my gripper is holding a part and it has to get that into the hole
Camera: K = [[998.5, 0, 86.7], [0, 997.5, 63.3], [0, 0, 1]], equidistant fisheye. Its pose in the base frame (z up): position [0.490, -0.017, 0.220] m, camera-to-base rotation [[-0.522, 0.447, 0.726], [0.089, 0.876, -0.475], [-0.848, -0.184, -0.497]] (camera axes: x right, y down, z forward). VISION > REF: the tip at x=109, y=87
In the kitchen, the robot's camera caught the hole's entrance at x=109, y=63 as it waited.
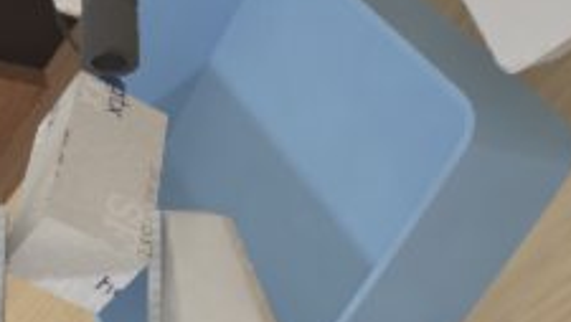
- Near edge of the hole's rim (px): x=109, y=53
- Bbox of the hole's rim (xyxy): [91, 53, 127, 72]
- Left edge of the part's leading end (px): x=92, y=86
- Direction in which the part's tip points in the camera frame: [0.15, -0.62, 0.77]
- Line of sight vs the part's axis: 41°
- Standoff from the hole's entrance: 2.2 mm
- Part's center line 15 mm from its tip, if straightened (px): x=108, y=203
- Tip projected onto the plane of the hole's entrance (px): x=109, y=72
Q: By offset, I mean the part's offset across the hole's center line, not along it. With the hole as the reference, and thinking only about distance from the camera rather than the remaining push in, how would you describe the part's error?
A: Further from the camera than the target
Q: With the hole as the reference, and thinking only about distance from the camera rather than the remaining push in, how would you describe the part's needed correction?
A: Closer to the camera
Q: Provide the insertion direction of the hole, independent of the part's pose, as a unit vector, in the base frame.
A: [-0.02, -0.99, -0.11]
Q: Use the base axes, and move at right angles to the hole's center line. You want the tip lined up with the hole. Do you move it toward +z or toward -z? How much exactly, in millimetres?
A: 1.1 mm +z
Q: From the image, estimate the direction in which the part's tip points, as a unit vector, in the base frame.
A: [0.20, -0.90, -0.39]
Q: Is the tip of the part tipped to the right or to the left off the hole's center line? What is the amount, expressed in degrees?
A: 7° right
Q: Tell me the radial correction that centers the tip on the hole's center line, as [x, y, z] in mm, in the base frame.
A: [-1.8, -0.1, 1.1]
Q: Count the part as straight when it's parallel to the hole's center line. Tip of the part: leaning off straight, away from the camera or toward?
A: Away
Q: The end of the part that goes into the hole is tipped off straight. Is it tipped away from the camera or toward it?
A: away
